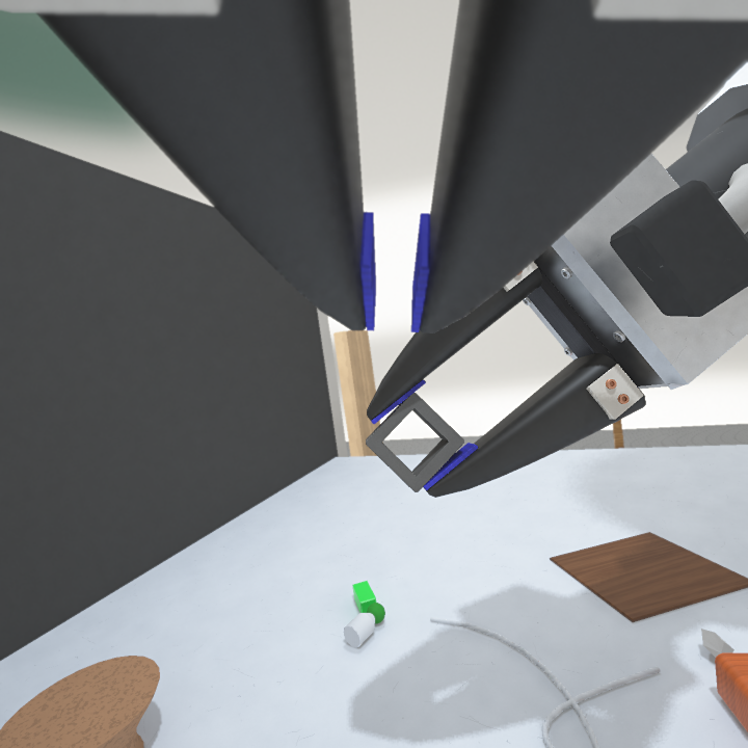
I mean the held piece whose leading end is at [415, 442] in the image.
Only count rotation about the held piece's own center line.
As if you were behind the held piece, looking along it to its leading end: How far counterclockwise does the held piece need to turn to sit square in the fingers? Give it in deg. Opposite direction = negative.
7

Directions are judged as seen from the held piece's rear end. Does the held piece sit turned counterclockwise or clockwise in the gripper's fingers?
Clockwise

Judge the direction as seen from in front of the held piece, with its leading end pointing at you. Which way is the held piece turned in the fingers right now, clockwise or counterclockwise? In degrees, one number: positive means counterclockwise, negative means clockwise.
7

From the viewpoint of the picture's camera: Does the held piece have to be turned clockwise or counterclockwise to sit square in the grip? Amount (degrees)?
Clockwise, 7 degrees
